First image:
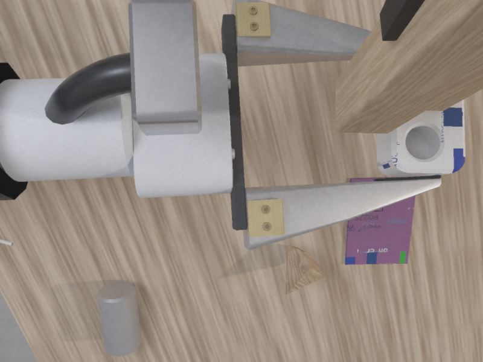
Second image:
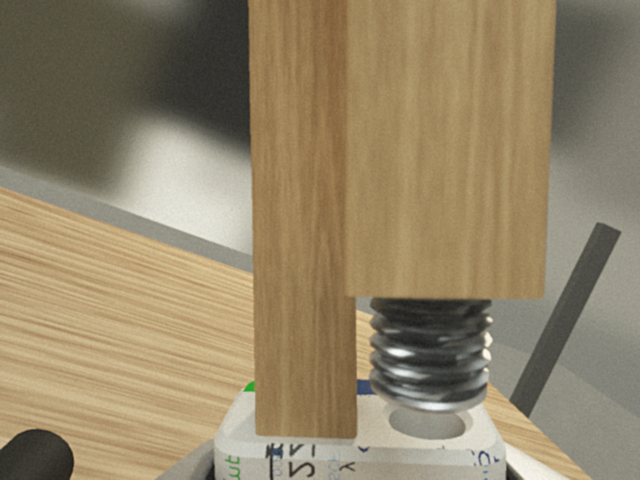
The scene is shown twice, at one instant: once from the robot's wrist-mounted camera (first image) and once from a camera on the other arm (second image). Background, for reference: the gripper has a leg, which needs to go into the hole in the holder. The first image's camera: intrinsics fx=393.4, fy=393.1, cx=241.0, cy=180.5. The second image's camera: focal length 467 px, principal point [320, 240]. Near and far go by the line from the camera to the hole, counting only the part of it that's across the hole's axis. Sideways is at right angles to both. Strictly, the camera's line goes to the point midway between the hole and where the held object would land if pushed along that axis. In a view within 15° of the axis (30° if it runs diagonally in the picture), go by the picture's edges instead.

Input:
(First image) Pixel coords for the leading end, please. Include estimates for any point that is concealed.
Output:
[353, 115]

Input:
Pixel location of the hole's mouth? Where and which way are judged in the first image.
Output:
[424, 141]

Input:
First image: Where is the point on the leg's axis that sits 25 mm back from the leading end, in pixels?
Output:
[370, 98]

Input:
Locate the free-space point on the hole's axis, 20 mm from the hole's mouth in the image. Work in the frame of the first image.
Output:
[443, 133]

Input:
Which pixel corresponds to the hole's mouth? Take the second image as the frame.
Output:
[426, 415]

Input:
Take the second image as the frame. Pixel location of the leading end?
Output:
[427, 387]

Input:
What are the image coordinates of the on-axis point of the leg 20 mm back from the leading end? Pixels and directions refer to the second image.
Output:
[430, 241]

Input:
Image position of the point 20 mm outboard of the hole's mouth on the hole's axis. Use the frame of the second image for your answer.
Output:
[428, 331]

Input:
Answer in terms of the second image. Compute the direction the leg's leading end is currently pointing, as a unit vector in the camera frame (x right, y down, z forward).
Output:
[0.01, 0.99, 0.12]

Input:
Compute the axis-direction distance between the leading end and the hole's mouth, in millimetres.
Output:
25.7

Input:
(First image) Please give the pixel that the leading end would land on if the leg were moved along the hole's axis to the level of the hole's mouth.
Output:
[339, 127]

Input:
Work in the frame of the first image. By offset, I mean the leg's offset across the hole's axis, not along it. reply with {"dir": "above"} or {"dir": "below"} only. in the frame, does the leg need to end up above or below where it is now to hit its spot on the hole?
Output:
{"dir": "below"}

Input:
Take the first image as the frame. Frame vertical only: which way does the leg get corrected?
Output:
Toward the bottom

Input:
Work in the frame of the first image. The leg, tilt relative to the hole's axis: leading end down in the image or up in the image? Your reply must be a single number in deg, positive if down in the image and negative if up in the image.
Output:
0

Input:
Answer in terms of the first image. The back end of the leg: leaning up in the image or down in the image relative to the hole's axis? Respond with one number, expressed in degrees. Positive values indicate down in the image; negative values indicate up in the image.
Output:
0

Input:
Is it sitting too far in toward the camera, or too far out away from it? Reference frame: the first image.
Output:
Too far in toward the camera
